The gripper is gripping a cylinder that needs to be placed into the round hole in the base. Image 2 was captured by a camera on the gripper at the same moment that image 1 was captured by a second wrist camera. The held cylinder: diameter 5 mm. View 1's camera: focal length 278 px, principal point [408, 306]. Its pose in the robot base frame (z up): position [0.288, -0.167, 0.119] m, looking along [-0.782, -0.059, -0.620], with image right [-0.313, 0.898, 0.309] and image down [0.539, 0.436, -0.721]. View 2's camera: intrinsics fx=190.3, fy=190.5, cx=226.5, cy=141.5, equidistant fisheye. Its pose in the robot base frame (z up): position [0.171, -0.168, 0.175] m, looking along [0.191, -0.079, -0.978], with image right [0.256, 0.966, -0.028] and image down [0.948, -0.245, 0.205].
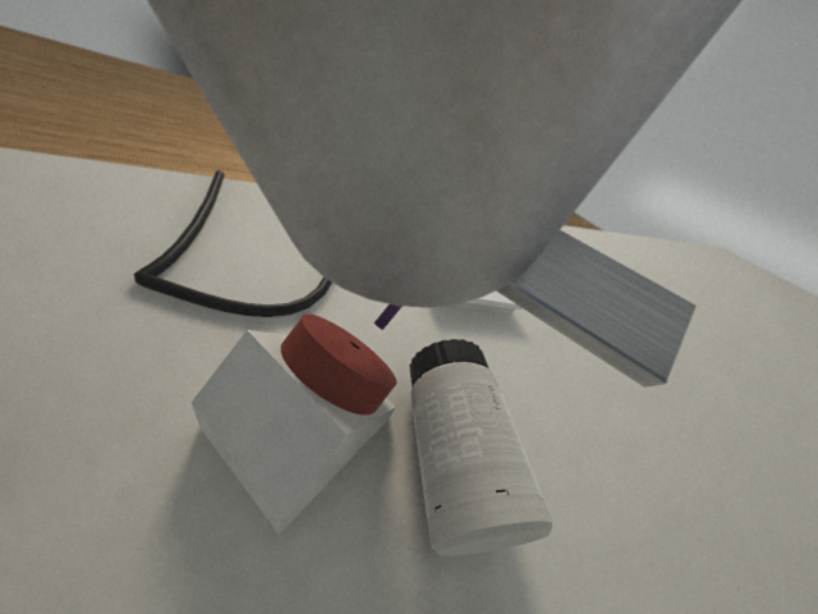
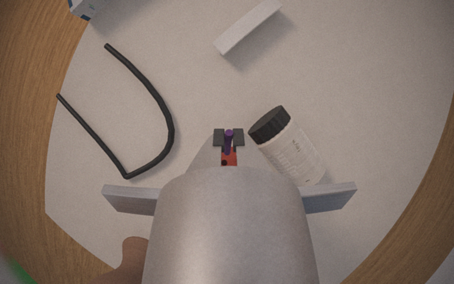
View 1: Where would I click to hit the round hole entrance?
[354, 345]
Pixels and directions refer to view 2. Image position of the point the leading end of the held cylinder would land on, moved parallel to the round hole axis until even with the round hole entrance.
[226, 158]
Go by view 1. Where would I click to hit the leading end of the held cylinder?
[378, 326]
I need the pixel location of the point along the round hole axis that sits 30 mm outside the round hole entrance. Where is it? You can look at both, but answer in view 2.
[224, 145]
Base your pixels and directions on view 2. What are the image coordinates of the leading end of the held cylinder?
[227, 152]
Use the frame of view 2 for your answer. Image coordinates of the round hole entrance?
[224, 162]
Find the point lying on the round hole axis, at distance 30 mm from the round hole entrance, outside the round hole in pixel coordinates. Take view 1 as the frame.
[399, 287]
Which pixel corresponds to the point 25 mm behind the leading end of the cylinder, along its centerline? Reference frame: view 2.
[228, 135]
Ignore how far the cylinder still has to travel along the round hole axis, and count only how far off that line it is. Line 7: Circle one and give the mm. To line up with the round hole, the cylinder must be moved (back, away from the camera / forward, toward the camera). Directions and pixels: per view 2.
Forward, toward the camera, 3.5 mm
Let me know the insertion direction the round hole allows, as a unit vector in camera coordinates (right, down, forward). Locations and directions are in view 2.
[-0.02, 0.48, 0.88]
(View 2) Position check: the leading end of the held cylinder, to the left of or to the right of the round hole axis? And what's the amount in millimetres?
Right, 1.9 mm
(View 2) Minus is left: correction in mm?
-1.9 mm
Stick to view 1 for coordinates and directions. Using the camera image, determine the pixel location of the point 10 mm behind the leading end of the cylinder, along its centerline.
[393, 308]
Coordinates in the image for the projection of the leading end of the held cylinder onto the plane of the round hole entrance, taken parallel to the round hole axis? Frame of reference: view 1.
[361, 348]
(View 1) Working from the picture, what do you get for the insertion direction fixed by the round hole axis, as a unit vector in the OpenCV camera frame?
[-0.61, 0.79, 0.00]
